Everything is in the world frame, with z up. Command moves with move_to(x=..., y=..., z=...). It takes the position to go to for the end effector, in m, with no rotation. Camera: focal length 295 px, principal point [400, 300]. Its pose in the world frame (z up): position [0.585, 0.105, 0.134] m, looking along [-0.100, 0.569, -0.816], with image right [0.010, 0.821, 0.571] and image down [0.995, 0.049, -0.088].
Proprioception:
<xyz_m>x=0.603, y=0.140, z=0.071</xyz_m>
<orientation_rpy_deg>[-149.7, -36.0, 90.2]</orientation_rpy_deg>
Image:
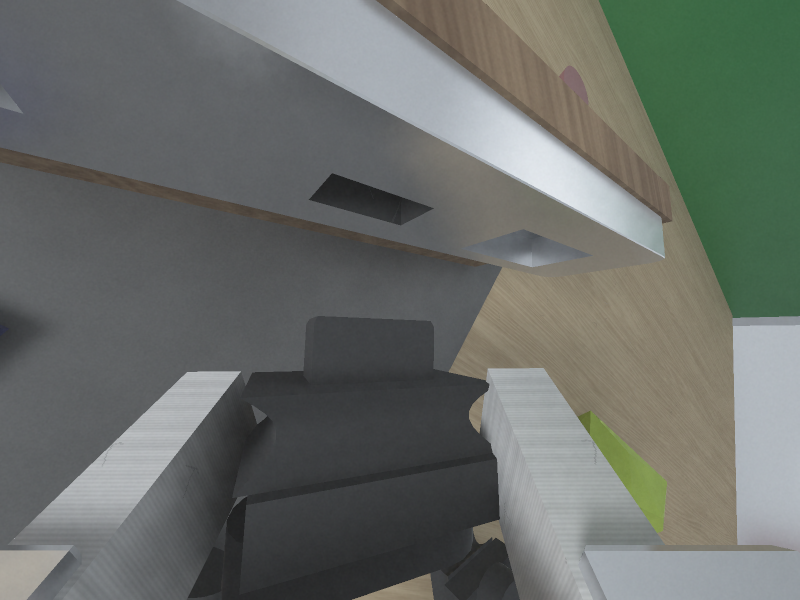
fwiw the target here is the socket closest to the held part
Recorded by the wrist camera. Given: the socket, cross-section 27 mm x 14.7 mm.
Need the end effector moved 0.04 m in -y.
move_to(x=0.603, y=0.100, z=0.071)
